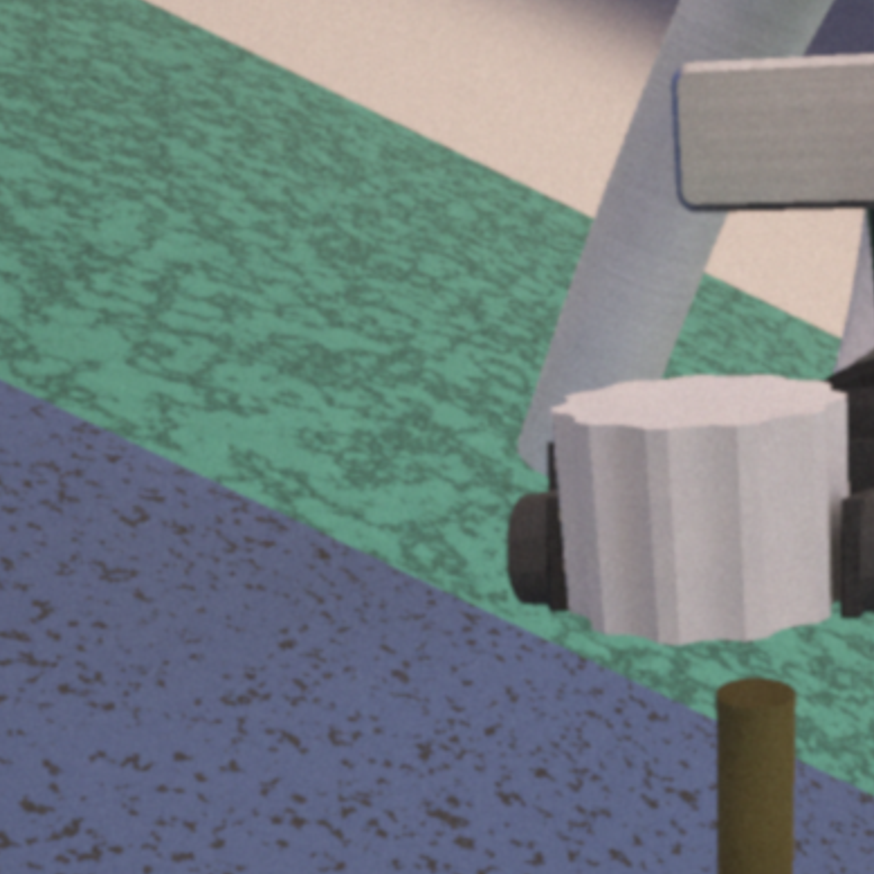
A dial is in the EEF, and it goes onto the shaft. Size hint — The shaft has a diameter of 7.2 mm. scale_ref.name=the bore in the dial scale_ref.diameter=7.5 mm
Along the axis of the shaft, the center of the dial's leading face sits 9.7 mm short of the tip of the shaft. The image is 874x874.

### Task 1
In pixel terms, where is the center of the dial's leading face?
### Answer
(709, 594)
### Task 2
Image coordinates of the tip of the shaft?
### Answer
(756, 692)
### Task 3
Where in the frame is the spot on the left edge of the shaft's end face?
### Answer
(716, 693)
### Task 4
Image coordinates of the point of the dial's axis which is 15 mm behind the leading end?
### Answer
(700, 423)
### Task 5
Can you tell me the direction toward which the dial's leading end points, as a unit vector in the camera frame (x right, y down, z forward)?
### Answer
[0.04, 0.95, 0.32]
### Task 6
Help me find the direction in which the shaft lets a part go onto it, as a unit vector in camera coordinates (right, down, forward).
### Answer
[0.00, 0.95, 0.32]
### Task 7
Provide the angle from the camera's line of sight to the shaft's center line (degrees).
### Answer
67°
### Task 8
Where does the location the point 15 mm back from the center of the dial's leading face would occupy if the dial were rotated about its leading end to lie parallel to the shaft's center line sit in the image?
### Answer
(707, 423)
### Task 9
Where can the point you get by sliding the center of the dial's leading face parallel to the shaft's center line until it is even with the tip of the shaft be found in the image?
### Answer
(710, 697)
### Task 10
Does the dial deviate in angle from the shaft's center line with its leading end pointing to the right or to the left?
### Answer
right
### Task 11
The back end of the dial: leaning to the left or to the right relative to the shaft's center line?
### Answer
left
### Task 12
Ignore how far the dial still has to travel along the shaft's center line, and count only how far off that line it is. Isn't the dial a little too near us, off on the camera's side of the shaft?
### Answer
Yes
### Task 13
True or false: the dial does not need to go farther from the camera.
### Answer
False
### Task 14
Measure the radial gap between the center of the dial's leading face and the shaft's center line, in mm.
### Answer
4 mm
